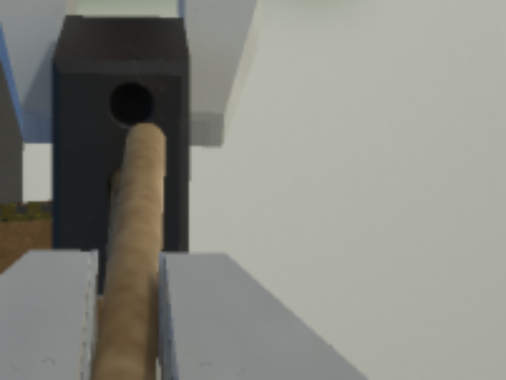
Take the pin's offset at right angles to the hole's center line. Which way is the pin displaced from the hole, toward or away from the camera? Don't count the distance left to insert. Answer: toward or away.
away
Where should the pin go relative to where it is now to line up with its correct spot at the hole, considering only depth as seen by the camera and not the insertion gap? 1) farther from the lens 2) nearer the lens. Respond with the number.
2
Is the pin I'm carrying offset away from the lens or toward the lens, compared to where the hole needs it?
It's offset away from the lens.
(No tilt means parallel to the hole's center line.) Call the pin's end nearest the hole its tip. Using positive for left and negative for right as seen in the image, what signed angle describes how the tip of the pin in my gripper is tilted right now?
-3°
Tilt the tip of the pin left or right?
Left
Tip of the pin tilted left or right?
Right
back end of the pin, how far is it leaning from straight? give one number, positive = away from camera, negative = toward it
-2°
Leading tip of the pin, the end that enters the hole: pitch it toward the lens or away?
Toward the lens
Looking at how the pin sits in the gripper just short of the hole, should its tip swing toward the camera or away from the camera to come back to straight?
Its tip should swing 2° toward the camera.
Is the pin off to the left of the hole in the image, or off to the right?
It's off to the right.
